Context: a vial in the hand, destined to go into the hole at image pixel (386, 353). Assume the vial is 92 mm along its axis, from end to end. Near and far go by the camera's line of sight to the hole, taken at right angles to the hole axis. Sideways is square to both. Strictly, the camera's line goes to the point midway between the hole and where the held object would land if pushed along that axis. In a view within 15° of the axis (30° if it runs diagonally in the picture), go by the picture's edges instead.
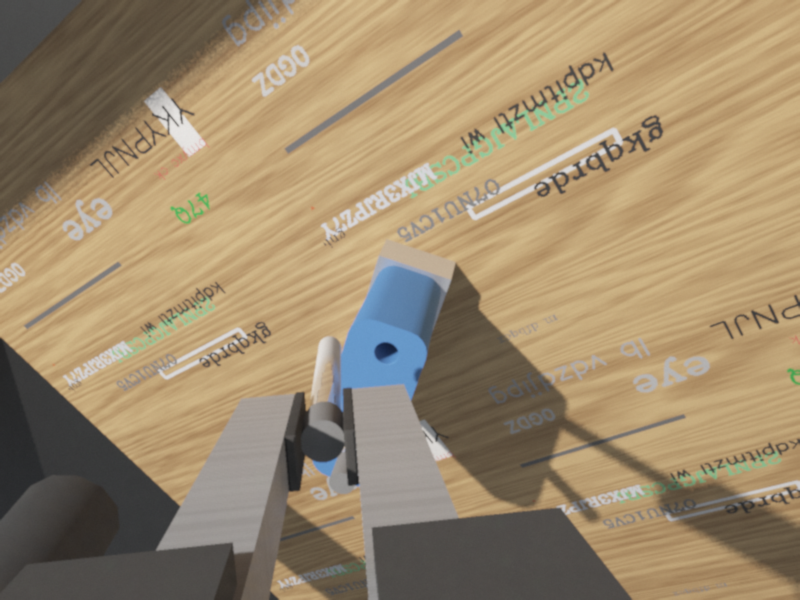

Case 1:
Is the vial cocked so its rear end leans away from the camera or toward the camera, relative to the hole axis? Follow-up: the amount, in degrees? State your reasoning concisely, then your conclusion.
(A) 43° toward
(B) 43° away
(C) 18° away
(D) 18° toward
If it were straight, the vial would be seen about 31° from end-on
It's seen about 13° from end-on
Its rear end leans 31 - 13 = 18° toward the camera, so its tip points away from the camera
Answer: D

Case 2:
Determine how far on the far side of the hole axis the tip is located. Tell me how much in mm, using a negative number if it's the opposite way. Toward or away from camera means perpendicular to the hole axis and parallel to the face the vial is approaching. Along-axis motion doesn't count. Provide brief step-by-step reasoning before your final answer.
Tip at (329, 346), hole at (386, 353)
Gap along the axis ≈ 38.5 mm
Pushed straight in, it lands at (352, 305)
Its miss has a component of 30.1 px toward the camera
Scale that way ≈ 2.09 px/mm
Offset = 30.1 / 2.09 = 14.4 mm
Answer: -14.4

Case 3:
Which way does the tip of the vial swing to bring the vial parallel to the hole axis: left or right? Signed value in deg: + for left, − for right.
-7

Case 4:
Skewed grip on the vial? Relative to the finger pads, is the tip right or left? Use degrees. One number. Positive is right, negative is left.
0
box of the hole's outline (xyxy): [374, 342, 398, 364]
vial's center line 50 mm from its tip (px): (326, 386)
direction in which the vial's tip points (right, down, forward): [-0.09, -0.15, 0.98]
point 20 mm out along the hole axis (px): (378, 376)
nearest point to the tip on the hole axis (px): (369, 400)
